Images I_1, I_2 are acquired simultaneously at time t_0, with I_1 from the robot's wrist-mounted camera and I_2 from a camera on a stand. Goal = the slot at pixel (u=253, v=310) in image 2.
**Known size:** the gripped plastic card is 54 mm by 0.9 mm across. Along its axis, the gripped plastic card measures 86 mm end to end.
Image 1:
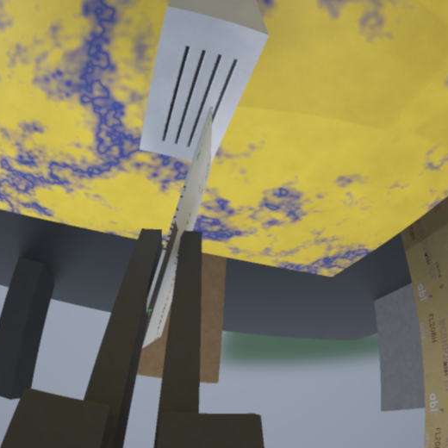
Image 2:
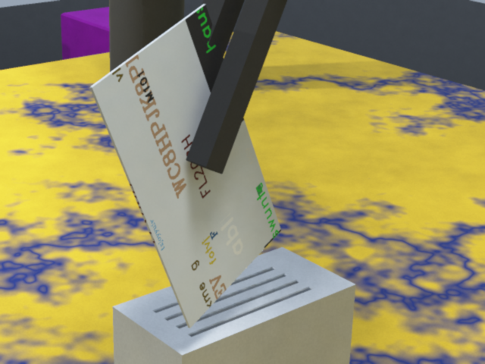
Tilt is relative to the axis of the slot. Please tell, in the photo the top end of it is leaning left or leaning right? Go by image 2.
left
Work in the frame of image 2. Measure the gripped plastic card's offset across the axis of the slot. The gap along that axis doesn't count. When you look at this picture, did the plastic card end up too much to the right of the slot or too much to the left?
left
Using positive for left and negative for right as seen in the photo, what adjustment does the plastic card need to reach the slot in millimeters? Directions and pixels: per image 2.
-6 mm
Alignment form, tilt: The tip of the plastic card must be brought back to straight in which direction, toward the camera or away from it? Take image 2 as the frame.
The tip must be brought back 7° toward the camera.
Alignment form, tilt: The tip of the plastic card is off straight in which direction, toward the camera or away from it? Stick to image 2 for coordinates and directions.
The tip is off straight by 7° away from the camera.
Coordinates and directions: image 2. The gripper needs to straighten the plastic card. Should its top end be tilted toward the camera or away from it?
away
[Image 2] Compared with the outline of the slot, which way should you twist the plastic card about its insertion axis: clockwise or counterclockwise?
Twist it clockwise.
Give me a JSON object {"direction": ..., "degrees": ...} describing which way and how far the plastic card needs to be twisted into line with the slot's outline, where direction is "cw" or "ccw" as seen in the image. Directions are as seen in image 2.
{"direction": "cw", "degrees": 13}
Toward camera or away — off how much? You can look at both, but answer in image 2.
6 mm toward the camera.
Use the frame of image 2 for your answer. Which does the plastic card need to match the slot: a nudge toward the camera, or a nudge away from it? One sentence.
It needs a nudge away from the camera.
